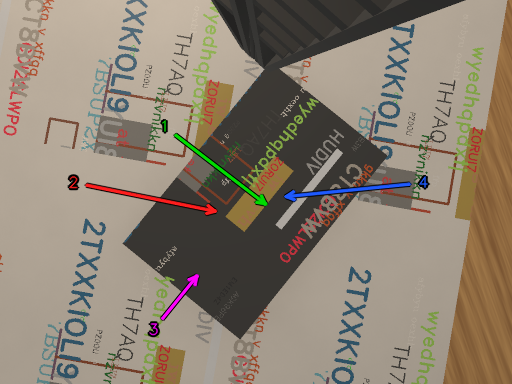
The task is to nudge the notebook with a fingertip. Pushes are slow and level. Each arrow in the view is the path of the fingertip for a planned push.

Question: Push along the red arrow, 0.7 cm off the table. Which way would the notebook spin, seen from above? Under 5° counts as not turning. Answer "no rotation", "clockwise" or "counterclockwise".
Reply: counterclockwise

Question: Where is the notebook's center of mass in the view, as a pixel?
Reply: [255, 199]
